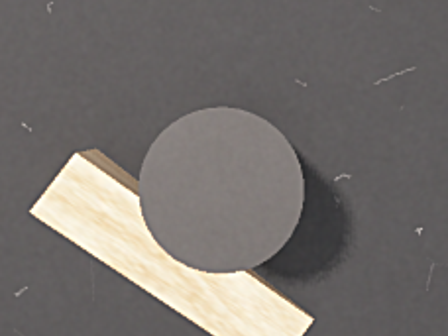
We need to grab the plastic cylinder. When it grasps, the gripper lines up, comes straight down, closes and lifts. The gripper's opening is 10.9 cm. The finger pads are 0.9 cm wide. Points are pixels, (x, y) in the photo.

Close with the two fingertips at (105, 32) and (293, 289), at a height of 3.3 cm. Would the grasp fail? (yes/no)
no
